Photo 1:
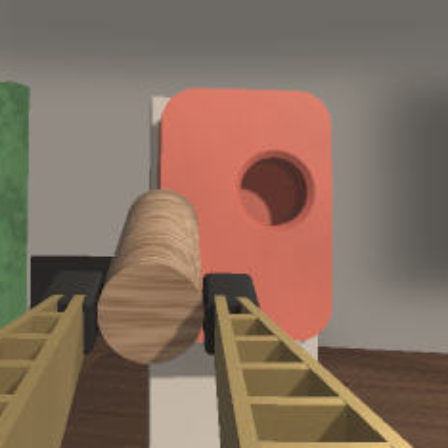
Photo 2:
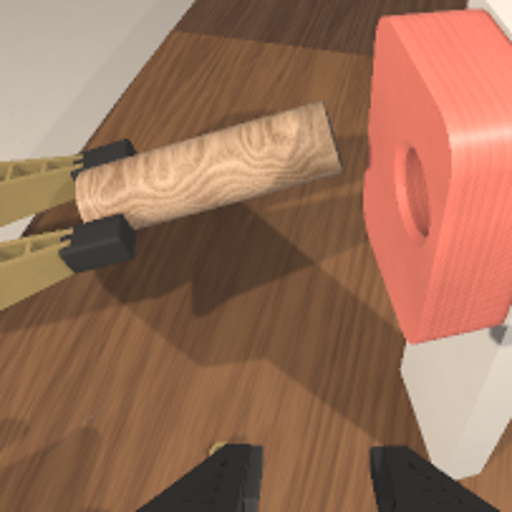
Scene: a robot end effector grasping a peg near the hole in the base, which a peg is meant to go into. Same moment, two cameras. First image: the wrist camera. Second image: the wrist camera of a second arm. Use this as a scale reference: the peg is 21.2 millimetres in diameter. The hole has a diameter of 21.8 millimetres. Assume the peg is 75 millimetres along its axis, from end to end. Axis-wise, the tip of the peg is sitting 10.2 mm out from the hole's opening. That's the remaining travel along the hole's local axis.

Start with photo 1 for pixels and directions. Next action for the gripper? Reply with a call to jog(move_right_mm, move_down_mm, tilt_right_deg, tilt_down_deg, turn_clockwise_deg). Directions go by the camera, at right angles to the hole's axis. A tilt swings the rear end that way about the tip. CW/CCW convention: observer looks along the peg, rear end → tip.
jog(35.9, -10.7, 5, -15, 0)
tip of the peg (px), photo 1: (162, 224)
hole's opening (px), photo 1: (275, 191)
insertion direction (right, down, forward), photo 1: [-0.11, 0.04, 0.99]
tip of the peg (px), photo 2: (333, 136)
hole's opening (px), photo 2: (411, 193)
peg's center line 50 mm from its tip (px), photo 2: (168, 183)
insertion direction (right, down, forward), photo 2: [0.98, -0.13, 0.18]
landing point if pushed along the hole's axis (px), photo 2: (368, 131)
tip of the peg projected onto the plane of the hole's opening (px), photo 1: (160, 224)
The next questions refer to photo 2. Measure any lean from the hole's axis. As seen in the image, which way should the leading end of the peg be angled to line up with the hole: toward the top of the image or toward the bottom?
bottom
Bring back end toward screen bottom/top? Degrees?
Toward screen top, 8°
